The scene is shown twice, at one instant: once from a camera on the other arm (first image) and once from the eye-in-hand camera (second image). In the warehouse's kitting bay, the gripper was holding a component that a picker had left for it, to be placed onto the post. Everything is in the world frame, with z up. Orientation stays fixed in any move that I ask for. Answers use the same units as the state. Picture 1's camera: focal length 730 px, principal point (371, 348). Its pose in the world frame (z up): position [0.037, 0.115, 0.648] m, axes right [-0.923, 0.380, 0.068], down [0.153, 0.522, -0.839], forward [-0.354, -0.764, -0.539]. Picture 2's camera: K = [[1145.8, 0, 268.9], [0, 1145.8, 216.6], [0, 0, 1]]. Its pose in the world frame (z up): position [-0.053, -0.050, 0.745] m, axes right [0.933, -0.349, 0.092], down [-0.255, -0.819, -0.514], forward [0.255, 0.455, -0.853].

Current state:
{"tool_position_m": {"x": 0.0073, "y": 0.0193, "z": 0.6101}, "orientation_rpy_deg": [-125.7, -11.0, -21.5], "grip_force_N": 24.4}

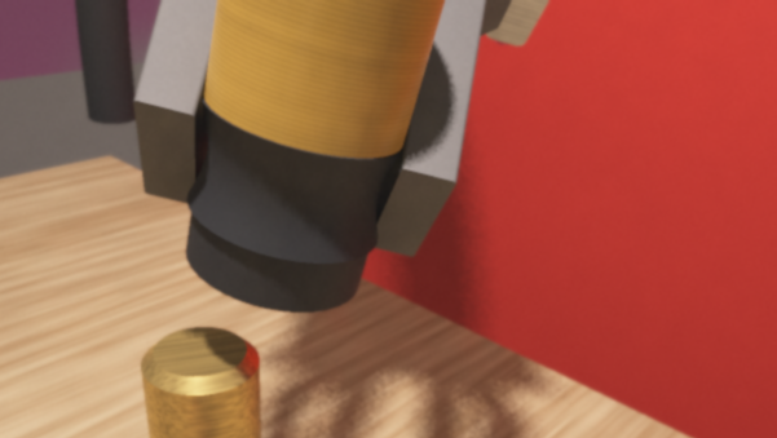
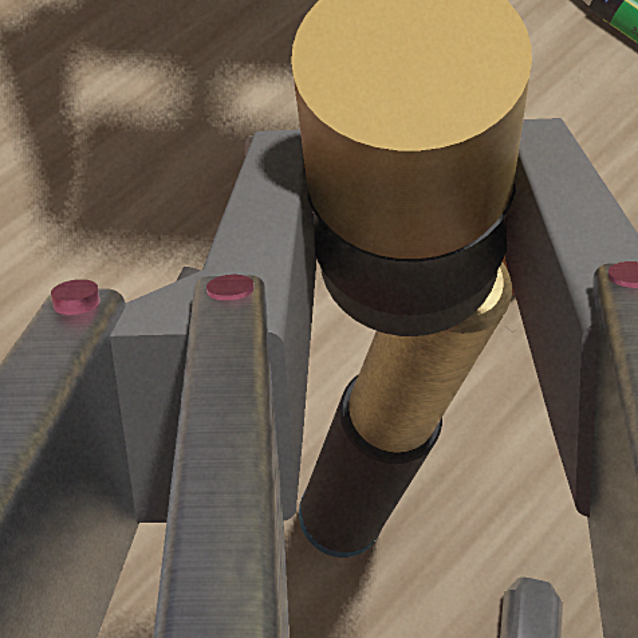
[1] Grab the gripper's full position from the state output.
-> {"x": 0.0073, "y": 0.0193, "z": 0.6101}
